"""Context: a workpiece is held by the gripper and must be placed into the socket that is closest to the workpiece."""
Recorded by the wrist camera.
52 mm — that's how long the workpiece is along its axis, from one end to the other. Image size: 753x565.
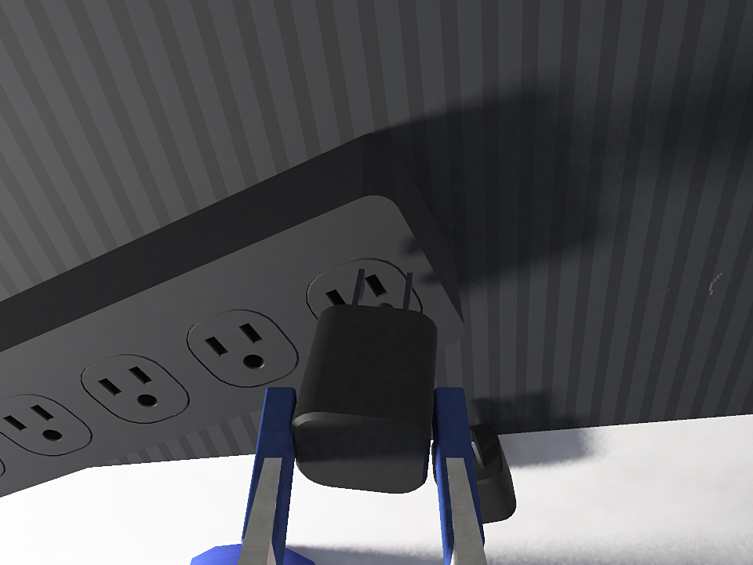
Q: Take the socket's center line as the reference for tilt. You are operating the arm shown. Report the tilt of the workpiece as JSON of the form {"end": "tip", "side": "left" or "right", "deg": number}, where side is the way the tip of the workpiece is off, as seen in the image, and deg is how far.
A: {"end": "tip", "side": "right", "deg": 7.1}
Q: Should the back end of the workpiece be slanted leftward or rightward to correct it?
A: It should be slanted rightward.
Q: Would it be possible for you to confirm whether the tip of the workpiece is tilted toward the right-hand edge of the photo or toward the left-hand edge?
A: It is tilted toward the right-hand edge.
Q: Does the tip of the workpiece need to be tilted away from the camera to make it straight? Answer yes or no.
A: yes
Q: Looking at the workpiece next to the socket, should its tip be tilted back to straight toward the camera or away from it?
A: Its tip should be tilted back away from the camera.
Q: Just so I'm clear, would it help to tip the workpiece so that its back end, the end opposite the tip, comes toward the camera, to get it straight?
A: Yes
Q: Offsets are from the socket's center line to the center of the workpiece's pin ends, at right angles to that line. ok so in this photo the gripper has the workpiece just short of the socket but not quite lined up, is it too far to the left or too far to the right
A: too far to the right
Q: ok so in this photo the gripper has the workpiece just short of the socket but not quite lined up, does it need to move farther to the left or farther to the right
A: farther to the left
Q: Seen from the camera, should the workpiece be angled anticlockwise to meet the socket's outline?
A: Yes
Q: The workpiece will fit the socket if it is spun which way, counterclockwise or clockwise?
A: counterclockwise
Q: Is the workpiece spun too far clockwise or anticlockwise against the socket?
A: clockwise
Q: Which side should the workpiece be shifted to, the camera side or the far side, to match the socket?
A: The far side, 12.3 mm.
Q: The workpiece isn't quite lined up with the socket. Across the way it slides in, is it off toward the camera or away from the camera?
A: toward
